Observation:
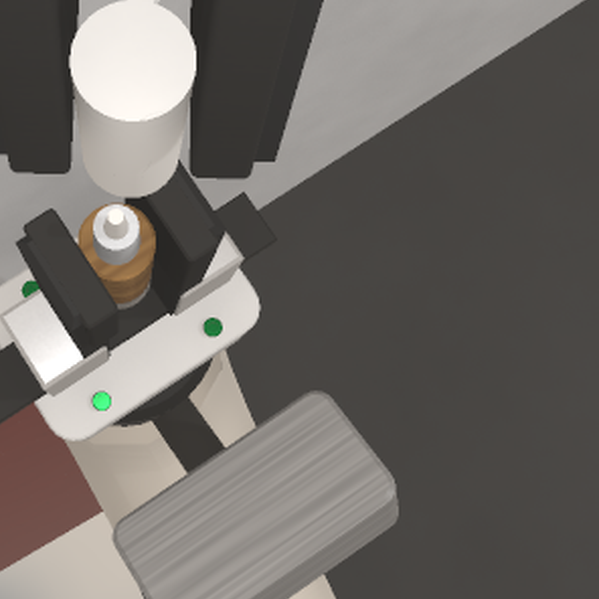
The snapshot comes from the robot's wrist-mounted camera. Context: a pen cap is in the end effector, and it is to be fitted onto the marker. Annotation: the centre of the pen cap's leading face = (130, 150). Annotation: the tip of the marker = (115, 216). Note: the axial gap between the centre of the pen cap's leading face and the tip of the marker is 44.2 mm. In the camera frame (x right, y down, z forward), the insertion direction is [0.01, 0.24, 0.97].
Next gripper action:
Shift the pen cap 2.1 mm left. Then slide it straight on.
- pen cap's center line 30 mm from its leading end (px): (132, 82)
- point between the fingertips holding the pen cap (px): (132, 86)
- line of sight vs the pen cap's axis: 13°
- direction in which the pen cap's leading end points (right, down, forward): [0.01, 0.24, 0.97]
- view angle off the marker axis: 10°
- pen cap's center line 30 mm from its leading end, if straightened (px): (132, 82)
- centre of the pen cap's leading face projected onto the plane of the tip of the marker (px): (129, 214)
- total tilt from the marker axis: 0°
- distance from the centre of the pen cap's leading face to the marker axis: 2.1 mm
